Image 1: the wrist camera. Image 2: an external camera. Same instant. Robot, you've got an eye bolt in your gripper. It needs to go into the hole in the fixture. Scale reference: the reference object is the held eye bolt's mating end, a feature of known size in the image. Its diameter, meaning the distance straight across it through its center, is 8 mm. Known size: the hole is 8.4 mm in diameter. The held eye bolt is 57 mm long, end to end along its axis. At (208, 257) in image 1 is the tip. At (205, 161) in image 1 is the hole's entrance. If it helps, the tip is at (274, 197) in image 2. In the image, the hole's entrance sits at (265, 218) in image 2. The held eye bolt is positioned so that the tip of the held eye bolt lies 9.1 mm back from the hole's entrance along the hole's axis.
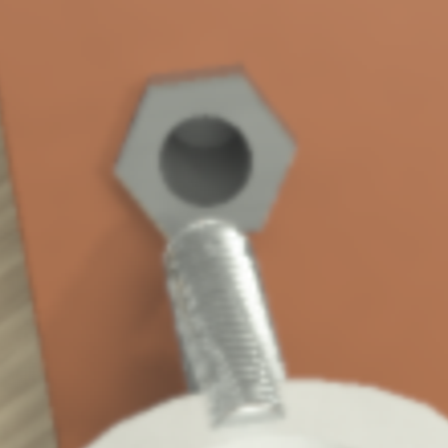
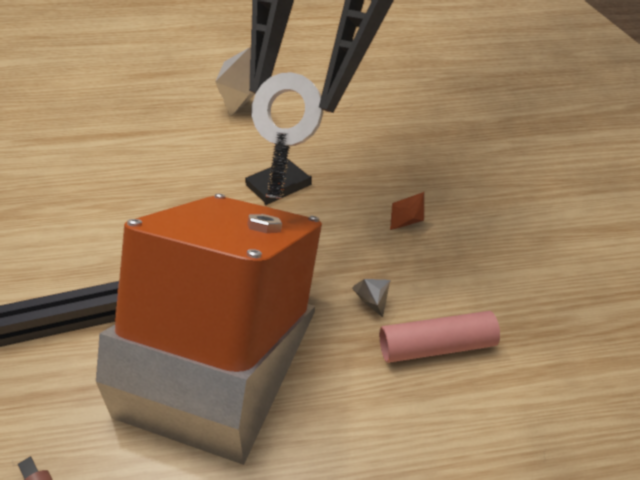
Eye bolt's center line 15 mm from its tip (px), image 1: (229, 348)
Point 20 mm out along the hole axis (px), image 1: (206, 226)
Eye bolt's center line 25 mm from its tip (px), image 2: (282, 143)
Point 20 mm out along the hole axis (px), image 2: (271, 175)
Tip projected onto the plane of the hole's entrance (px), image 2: (271, 216)
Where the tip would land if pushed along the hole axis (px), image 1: (208, 227)
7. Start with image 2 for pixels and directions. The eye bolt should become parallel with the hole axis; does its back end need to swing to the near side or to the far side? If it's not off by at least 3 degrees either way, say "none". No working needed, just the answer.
Near side
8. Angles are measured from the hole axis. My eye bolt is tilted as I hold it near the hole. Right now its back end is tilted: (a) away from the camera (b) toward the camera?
a
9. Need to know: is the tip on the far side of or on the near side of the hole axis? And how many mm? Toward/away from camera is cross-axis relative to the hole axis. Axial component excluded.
Far side, 5.5 mm
